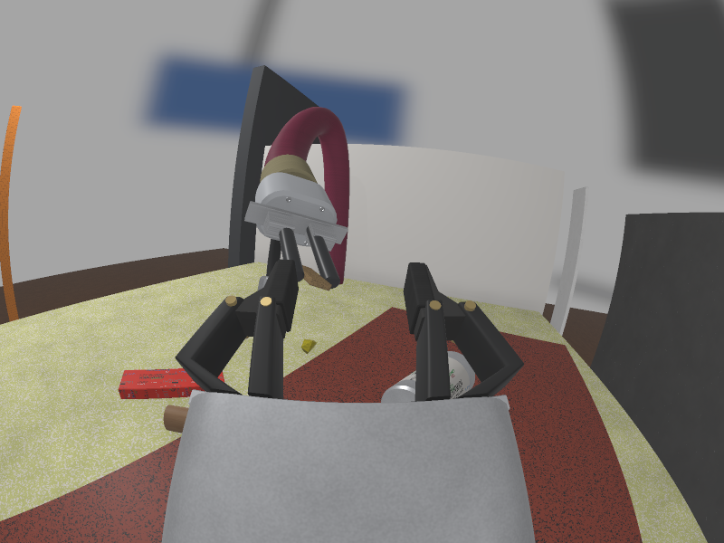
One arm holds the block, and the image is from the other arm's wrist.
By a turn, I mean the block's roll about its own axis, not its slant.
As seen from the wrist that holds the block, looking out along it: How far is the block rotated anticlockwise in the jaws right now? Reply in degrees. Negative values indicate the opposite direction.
7

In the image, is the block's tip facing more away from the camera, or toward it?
Toward

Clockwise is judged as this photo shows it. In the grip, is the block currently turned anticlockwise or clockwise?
Clockwise
